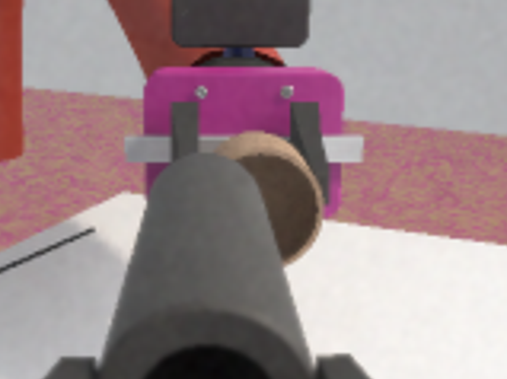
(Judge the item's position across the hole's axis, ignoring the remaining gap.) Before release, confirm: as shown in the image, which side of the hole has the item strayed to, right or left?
Left

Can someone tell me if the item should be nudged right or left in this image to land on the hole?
It should be nudged right.

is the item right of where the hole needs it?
no
